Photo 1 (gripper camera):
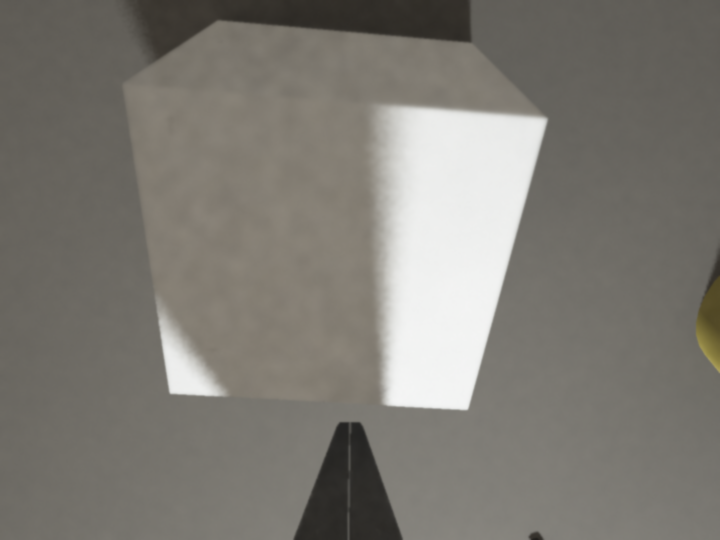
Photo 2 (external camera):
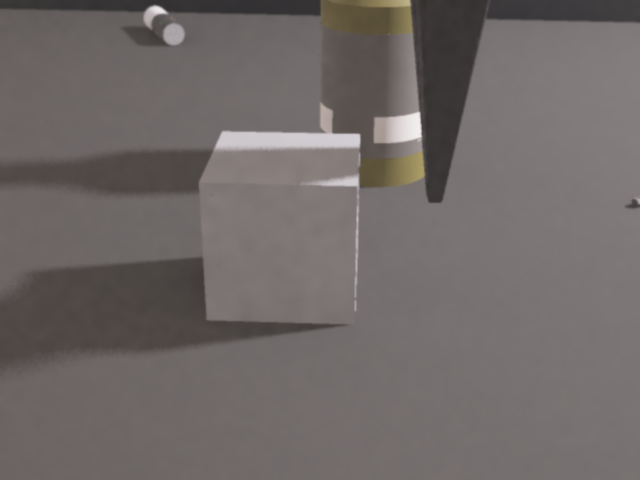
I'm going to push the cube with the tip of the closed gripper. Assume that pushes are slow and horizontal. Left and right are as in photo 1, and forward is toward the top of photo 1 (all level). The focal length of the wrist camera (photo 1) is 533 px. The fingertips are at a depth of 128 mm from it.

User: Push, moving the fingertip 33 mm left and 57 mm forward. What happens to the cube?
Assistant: It slides, and turns clockwise by about 40° (seen from above).

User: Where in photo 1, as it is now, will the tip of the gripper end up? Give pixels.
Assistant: (167, 217)
